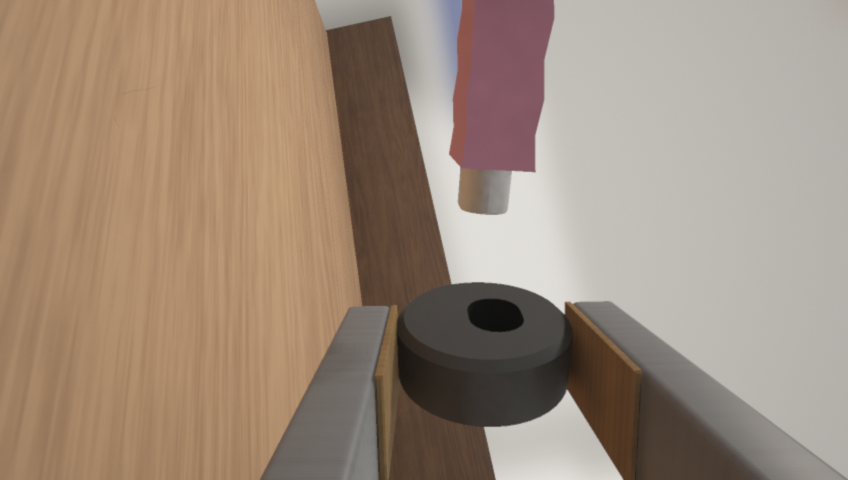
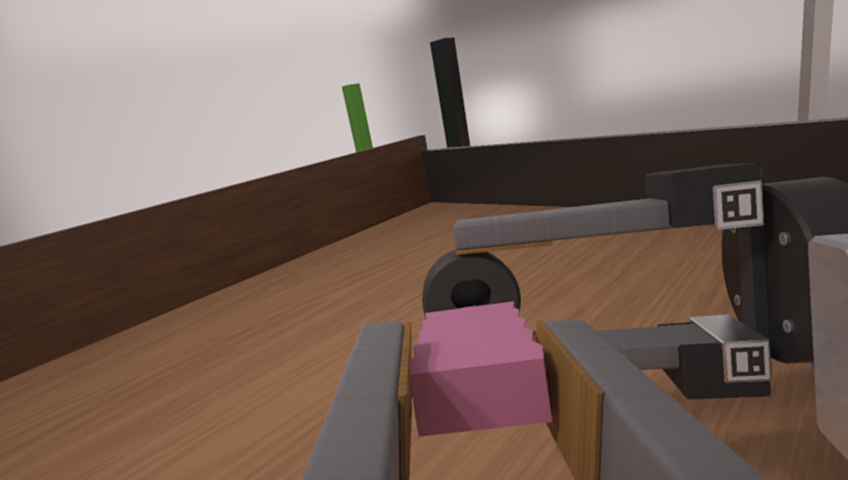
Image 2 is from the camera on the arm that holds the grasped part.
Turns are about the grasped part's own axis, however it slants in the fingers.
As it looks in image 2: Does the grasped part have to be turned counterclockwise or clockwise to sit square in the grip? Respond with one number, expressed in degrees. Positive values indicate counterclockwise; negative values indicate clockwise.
-8
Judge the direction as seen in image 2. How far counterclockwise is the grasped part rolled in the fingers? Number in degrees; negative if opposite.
8
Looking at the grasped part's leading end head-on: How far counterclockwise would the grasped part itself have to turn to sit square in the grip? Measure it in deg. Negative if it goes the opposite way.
8
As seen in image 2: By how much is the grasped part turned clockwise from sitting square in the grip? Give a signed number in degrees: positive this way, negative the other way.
-8
